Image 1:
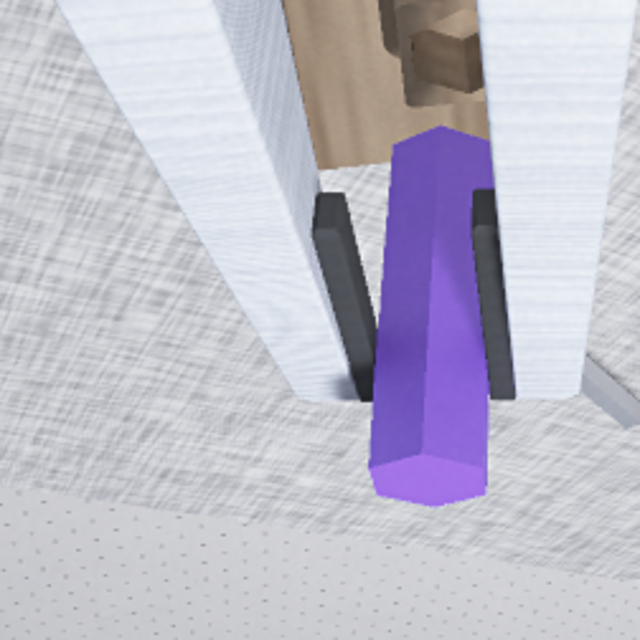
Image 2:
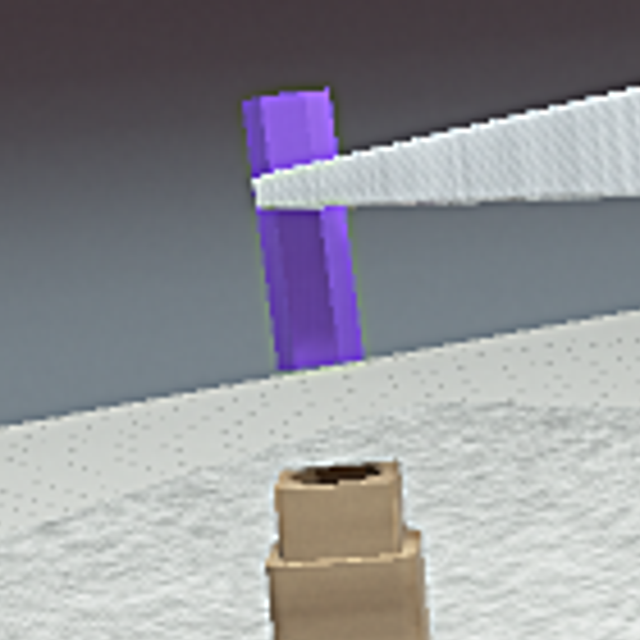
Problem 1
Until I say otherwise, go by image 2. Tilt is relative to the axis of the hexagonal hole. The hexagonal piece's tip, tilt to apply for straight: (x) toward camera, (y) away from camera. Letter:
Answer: y
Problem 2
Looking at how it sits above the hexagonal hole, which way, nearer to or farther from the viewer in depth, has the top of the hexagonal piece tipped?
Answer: Away from the viewer
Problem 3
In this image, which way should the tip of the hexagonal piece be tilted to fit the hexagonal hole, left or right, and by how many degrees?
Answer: Left, 2 degrees
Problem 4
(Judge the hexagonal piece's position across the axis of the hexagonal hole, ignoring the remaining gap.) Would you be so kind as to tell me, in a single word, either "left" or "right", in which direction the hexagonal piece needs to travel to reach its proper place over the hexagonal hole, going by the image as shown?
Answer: right
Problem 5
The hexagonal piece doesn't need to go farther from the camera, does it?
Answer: No, it doesn't.
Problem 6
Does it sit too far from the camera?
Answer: Yes.
